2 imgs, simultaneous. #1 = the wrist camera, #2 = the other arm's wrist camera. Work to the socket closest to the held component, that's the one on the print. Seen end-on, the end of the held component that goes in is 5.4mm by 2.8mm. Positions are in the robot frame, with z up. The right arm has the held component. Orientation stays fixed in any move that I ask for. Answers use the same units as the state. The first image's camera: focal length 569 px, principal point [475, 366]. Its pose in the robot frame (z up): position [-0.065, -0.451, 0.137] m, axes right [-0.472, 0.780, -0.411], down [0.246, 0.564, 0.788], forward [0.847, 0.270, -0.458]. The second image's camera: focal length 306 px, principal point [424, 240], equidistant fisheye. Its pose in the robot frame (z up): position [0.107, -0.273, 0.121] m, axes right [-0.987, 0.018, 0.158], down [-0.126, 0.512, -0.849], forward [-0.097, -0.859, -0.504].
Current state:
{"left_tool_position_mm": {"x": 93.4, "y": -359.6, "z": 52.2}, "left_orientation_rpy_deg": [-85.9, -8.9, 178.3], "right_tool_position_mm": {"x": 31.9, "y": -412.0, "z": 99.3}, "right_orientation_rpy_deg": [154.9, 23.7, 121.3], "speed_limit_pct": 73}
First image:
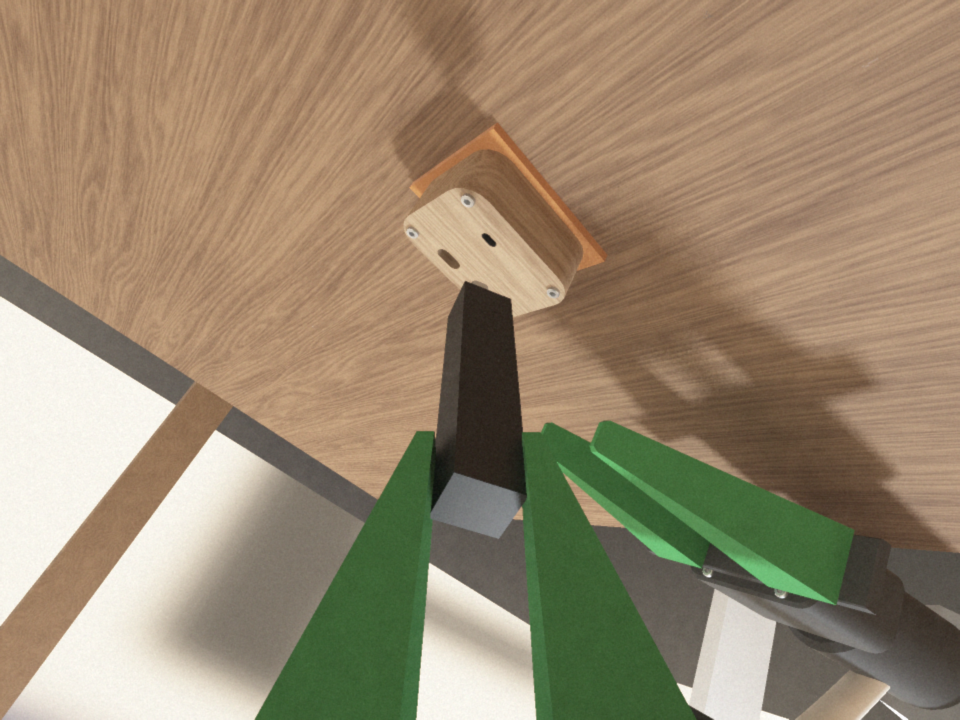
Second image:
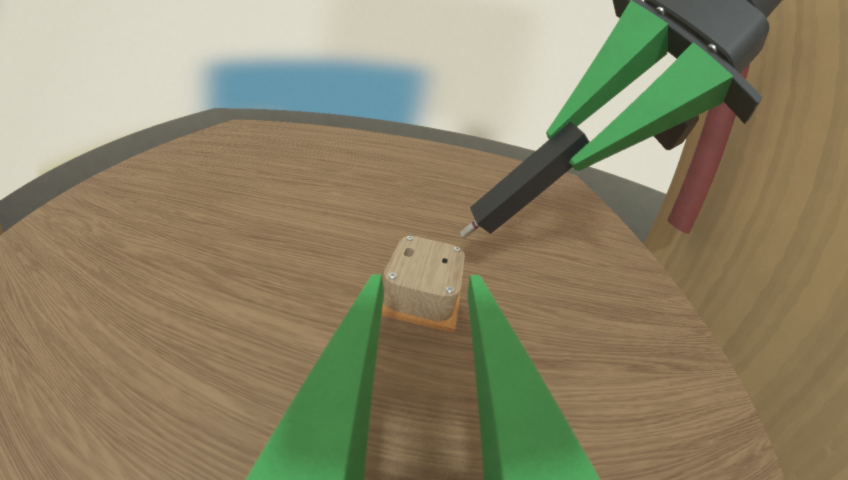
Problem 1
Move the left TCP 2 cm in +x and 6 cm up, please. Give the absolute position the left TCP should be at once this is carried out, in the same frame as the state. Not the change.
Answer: {"x": 113.4, "y": -359.6, "z": 112.2}

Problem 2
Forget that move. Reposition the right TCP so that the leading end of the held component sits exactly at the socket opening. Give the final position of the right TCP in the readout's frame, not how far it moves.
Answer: {"x": 37.6, "y": -415.2, "z": 79.0}
